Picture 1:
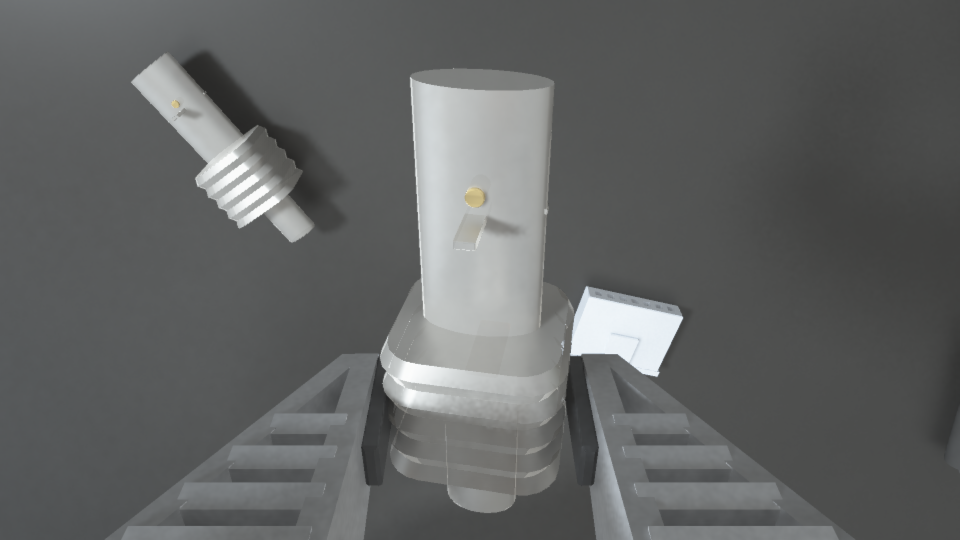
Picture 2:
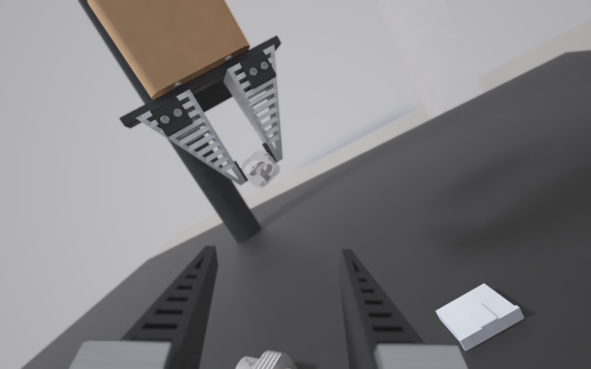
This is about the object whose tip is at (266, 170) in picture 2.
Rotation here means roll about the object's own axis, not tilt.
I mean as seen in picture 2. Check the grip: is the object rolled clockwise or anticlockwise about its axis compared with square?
anticlockwise
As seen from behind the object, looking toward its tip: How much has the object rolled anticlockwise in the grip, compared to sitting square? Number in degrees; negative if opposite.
-11
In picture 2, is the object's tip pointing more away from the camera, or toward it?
toward
